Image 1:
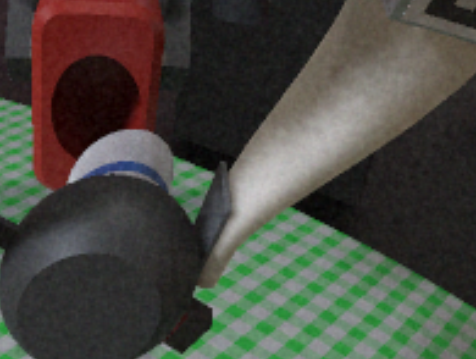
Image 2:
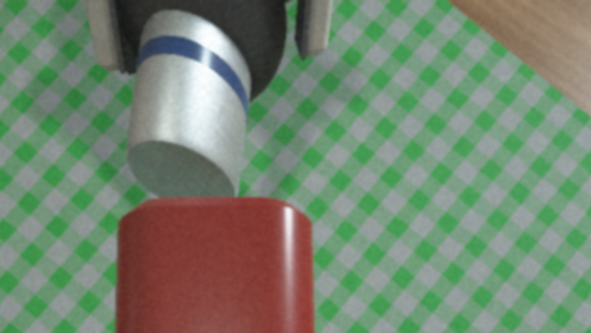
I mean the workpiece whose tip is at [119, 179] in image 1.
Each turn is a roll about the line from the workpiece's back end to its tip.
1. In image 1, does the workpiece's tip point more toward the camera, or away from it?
away

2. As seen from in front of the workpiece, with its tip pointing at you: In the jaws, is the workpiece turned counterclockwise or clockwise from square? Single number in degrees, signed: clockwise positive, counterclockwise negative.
-27.4

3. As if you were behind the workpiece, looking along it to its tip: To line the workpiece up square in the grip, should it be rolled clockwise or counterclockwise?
counterclockwise
